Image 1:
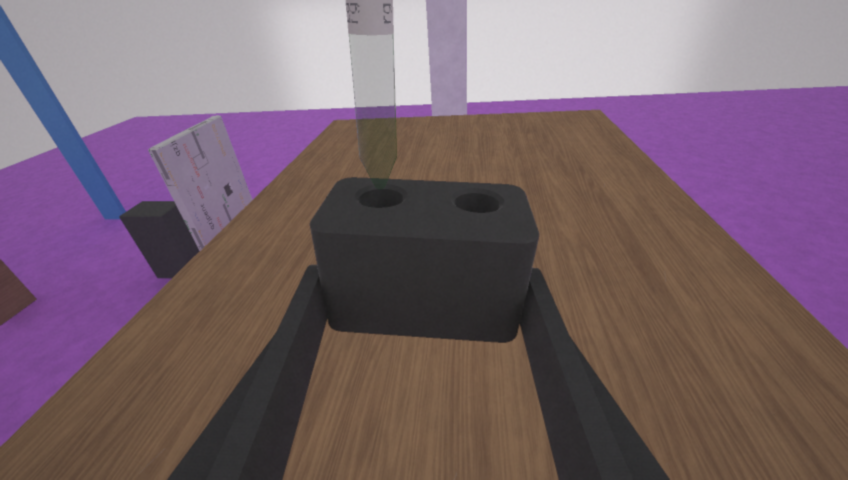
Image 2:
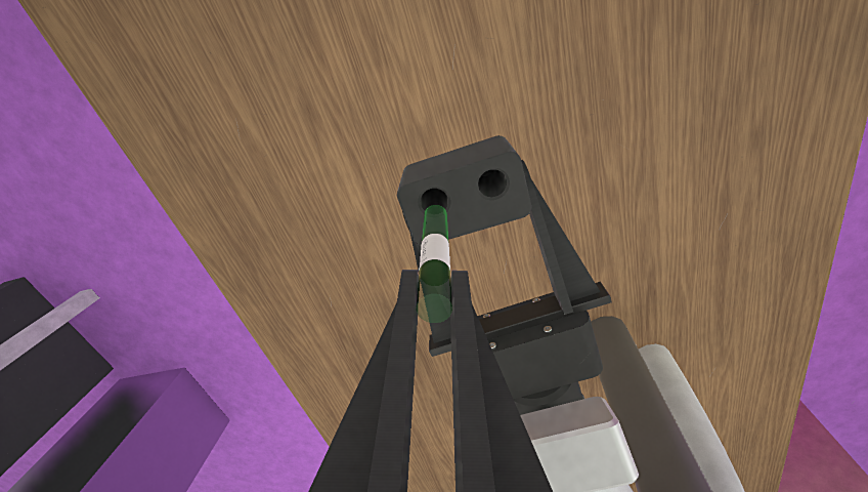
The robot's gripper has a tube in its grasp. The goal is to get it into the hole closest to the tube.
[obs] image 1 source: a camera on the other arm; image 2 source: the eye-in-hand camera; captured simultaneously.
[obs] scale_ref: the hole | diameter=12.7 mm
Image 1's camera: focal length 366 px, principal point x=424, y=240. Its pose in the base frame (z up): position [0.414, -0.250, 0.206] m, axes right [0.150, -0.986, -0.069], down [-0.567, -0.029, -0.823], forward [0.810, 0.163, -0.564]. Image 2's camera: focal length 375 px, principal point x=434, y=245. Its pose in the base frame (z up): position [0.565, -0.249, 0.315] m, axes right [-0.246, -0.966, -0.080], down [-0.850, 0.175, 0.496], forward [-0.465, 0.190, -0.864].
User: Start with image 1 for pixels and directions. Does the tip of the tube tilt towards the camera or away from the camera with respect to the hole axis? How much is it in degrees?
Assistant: 0.0 deg

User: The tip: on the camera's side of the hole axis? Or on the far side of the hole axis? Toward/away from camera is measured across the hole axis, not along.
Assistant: camera's side
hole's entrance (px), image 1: x=381, y=195
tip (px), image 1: x=380, y=187
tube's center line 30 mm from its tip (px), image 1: x=373, y=67
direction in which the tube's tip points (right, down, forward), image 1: [-0.01, 0.83, 0.55]
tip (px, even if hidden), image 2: x=435, y=207
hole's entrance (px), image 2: x=434, y=202
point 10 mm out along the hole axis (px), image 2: x=434, y=210
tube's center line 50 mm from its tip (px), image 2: x=434, y=264
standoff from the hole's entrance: 3.2 mm
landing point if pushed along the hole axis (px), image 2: x=435, y=205
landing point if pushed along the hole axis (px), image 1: x=380, y=197
